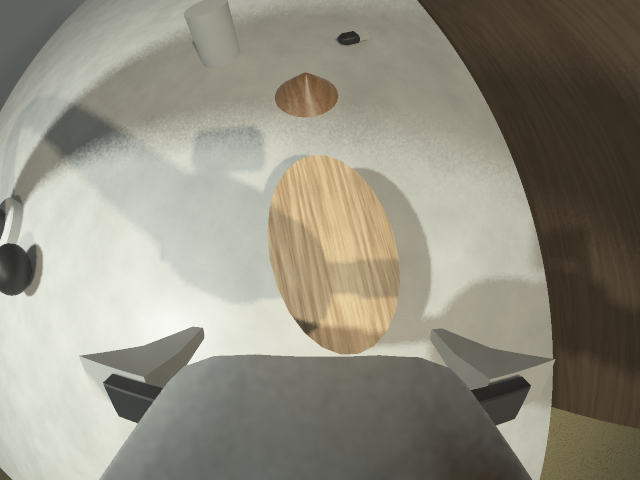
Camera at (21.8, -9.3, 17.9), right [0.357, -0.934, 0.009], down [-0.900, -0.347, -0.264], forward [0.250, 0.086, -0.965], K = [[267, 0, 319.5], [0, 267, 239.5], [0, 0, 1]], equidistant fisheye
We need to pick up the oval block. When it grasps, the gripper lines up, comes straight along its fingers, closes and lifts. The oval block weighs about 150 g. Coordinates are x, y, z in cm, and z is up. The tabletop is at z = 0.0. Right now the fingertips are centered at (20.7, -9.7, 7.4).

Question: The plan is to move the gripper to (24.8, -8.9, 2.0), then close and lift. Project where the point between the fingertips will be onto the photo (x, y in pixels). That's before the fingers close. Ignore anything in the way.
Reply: (328, 262)

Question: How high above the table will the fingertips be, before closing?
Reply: 2.0 cm

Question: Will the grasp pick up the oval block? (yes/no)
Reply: yes

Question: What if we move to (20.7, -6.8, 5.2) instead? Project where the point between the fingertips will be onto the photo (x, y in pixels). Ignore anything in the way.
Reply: (261, 311)

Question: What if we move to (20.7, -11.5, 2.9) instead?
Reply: (348, 341)

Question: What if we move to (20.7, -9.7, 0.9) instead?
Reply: (317, 328)

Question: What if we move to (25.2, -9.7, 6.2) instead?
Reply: (352, 241)

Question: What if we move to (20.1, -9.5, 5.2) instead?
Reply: (307, 343)

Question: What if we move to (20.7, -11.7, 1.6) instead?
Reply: (347, 340)

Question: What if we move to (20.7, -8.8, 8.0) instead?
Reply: (294, 332)

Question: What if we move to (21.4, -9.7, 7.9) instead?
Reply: (323, 324)
